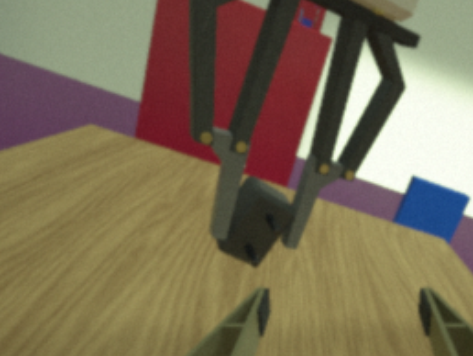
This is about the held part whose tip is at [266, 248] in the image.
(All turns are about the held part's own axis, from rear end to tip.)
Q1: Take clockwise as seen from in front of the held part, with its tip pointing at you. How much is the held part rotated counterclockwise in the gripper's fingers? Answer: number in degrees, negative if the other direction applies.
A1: -17
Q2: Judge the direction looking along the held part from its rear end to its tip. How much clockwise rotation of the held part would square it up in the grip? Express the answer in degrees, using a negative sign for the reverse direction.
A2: +17
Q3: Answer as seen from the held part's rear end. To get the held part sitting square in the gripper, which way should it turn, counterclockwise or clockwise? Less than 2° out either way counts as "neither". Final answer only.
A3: Clockwise
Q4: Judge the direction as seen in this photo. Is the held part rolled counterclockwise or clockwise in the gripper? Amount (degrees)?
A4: 17° clockwise
